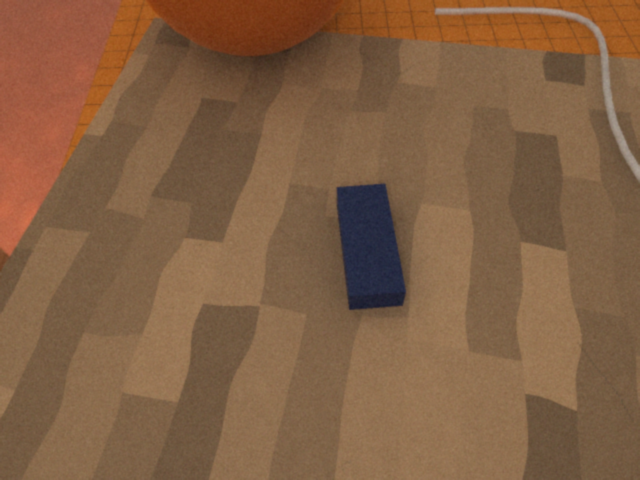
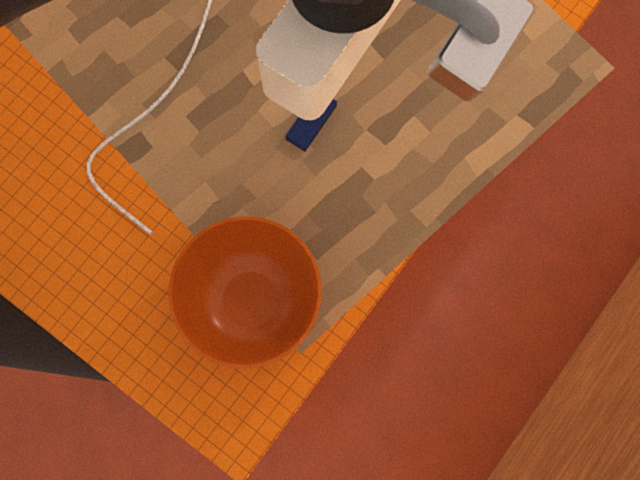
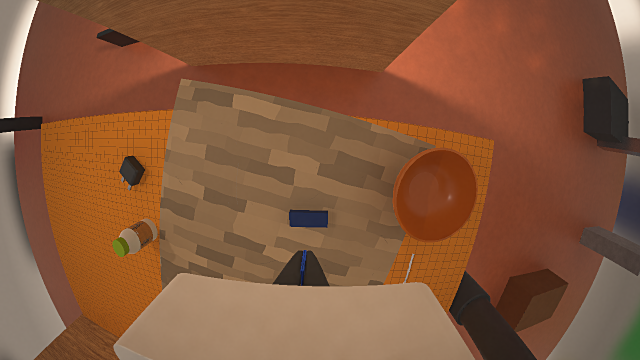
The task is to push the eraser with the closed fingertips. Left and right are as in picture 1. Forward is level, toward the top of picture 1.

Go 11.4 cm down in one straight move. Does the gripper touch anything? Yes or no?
No
